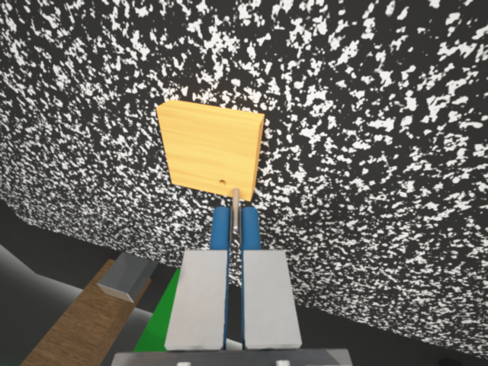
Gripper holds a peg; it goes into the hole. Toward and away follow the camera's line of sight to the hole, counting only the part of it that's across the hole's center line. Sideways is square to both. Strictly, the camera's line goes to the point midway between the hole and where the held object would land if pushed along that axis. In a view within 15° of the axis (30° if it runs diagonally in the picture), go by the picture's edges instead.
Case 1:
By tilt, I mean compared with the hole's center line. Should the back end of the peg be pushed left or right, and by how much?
Left, 15°
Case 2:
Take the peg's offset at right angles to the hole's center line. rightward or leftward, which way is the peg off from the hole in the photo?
rightward
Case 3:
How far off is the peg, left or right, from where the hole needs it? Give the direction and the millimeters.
11.3 mm right
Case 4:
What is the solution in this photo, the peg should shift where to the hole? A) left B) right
A
